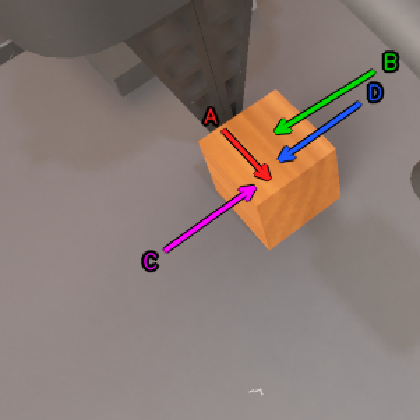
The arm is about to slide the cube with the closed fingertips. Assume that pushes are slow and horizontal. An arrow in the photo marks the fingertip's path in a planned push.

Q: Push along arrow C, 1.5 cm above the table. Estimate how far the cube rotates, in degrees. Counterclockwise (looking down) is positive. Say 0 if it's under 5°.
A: 0
